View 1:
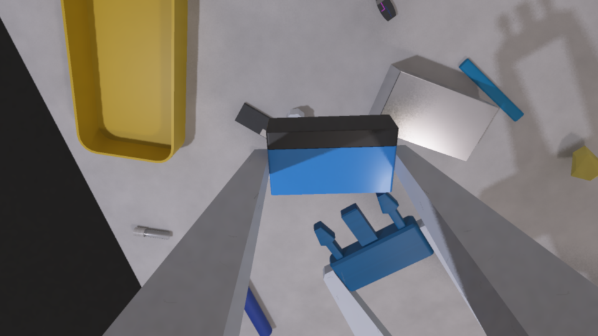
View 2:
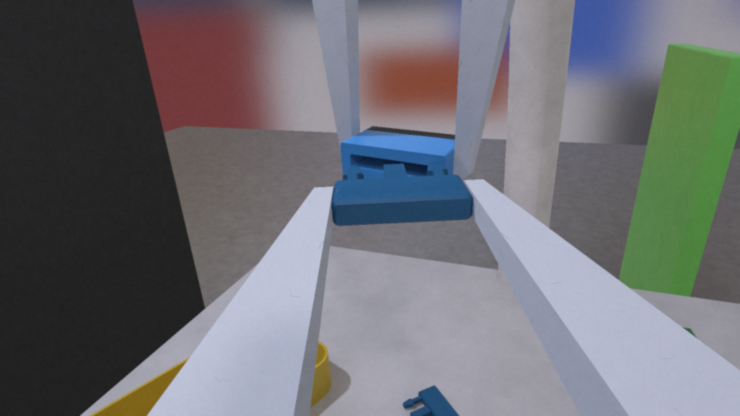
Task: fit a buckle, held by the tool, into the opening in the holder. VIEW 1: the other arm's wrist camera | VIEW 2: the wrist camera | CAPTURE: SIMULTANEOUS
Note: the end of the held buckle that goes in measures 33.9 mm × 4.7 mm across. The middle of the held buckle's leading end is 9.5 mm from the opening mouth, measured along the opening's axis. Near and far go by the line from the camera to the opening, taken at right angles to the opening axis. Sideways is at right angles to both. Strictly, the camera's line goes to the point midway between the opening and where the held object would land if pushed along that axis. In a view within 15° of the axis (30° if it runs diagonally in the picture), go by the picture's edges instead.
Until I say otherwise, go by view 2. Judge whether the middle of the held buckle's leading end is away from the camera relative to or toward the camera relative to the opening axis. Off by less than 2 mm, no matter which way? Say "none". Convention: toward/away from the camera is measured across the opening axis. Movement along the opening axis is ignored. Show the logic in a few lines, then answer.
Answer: View 2: leading end at (393, 170), opening at (389, 166)
View 1: leading end at (348, 209), opening at (330, 183)
Let g be the gap along the axis, d the offset away from view 2's camera, and s the offset downward in view 2
s ≈ 1.8 mm
In view 2 it looks -0.3 mm out along the axis: 0.58 g + 0.82 d - 0.01 s = -0.3
In view 1 it looks 9.4 mm out along the axis: 0.86 g - 0.29 d - 0.42 s = 9.4
Solving: g = 9.4 mm, d = -7.0 mm
Answer: Toward
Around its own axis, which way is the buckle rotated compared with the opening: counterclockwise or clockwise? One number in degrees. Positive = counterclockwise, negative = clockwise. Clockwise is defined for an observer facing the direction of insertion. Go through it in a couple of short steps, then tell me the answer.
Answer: Across its leading end, its midline runs from (348, 172) to (438, 168)
Matched to the opening, that would run from (348, 172) to (438, 168)
So it's rolled about 0°
Answer: 0
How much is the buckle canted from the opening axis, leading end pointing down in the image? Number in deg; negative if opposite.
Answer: -17
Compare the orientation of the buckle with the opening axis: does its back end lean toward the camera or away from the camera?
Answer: Toward
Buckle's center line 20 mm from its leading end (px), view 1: (373, 245)
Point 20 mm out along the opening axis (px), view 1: (329, 227)
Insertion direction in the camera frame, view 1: [-0.03, -0.88, -0.47]
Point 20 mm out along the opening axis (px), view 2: (361, 186)
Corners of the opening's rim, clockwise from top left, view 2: (349, 153), (433, 166), (433, 180), (350, 166)
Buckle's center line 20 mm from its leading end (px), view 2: (398, 192)
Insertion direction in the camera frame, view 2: [0.51, -0.41, 0.76]
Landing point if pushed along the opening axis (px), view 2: (406, 161)
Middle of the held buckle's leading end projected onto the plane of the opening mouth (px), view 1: (348, 187)
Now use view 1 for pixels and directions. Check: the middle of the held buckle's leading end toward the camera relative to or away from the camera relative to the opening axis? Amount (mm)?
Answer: Toward, 2.3 mm
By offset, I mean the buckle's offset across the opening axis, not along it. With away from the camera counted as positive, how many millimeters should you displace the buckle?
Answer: 2.3 mm
